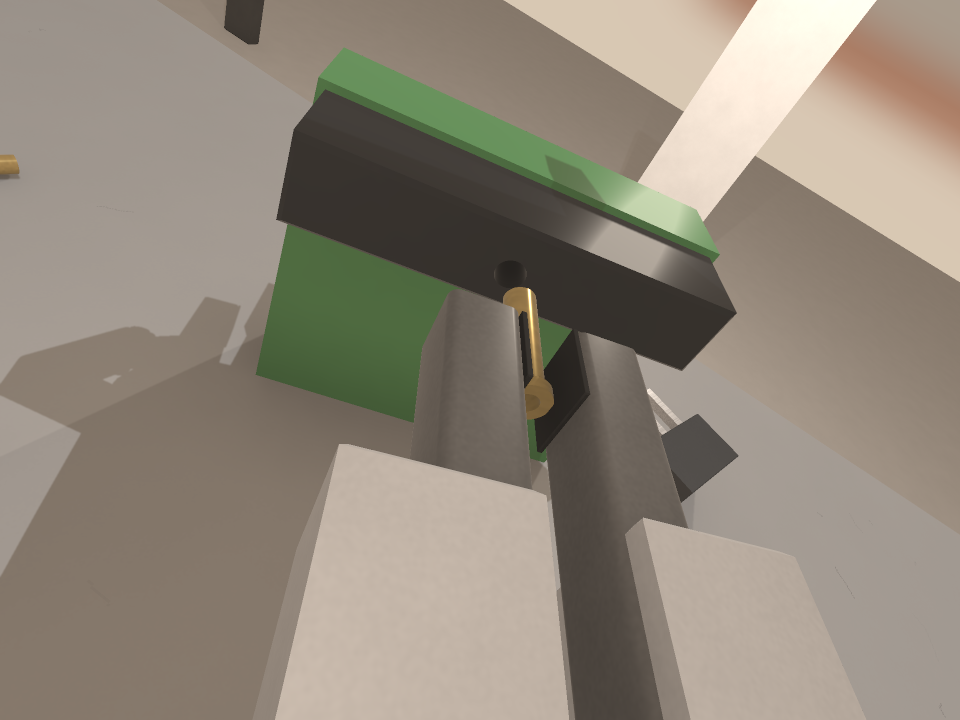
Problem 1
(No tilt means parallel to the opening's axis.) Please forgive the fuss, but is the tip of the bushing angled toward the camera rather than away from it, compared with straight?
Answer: Yes
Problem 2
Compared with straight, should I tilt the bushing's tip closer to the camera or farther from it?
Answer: Farther from the camera.
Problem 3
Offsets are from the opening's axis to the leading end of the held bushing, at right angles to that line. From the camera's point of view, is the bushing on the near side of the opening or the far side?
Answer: The near side.
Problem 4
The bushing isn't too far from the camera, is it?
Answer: No, it isn't.
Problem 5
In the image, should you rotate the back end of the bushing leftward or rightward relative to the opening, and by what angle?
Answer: Leftward, 2°
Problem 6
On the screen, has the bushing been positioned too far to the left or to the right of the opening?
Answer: It has been positioned too far to the right.
